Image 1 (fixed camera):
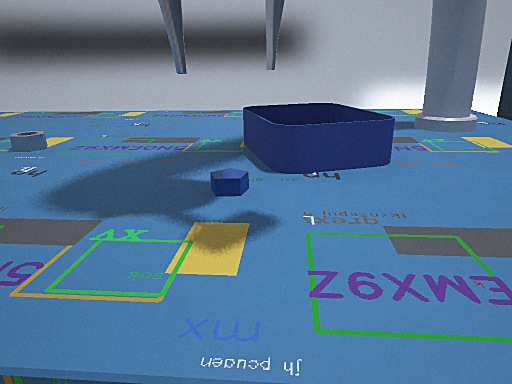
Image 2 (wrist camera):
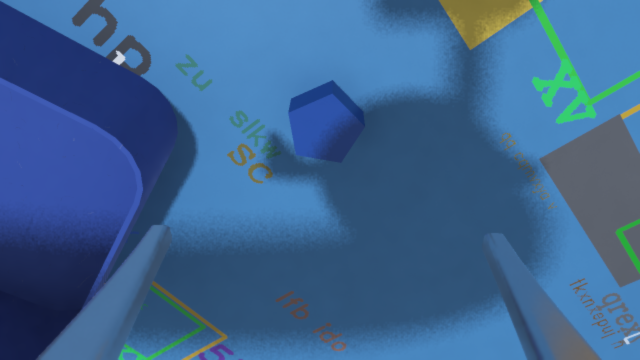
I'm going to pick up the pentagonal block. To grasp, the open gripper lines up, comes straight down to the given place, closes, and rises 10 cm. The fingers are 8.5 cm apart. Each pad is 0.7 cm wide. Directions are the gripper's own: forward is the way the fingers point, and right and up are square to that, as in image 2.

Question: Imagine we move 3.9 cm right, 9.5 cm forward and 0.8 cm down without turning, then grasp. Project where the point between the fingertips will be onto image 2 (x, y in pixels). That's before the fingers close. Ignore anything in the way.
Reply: [414, 118]

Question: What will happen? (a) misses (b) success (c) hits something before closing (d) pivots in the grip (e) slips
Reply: c

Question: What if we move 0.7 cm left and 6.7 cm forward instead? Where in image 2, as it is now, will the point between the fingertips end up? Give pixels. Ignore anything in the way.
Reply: [311, 126]

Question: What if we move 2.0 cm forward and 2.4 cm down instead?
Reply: [325, 253]
